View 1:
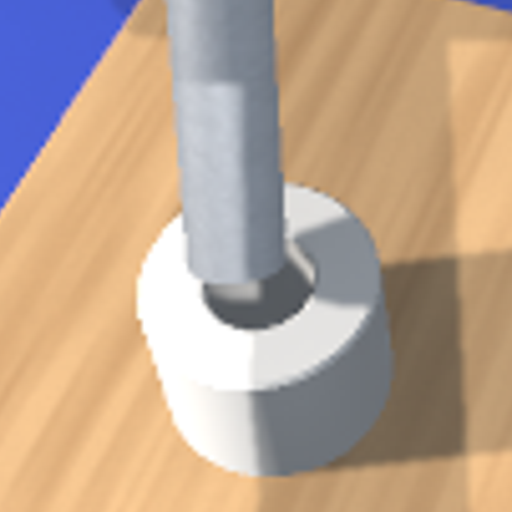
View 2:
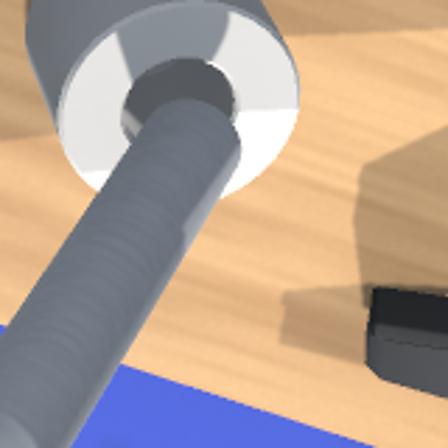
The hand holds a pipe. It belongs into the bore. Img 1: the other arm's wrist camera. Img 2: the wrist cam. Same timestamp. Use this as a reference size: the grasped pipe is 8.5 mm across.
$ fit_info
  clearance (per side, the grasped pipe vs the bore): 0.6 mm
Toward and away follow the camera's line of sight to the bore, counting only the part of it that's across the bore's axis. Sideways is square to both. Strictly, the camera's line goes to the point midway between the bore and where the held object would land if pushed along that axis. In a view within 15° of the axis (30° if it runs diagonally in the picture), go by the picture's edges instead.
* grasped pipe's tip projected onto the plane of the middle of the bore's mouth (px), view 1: [242, 283]

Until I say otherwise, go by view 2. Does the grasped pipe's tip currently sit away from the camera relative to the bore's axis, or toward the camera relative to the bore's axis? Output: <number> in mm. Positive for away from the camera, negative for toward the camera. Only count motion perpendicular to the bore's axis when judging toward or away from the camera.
1
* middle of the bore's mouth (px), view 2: [179, 109]
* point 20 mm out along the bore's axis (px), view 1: [227, 136]
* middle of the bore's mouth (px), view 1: [259, 278]
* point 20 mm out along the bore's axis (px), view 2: [238, 232]
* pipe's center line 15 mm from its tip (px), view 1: [225, 95]
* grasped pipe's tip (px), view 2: [191, 144]
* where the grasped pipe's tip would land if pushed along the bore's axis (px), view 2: [182, 123]
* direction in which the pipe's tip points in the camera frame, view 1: [0.02, 0.95, 0.30]
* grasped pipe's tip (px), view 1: [236, 260]
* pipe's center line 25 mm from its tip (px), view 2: [105, 279]

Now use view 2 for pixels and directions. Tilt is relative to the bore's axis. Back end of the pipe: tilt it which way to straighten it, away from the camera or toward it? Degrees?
Away from the camera, 16°

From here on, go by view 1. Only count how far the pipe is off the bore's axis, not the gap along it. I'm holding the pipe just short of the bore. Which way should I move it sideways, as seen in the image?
Right.
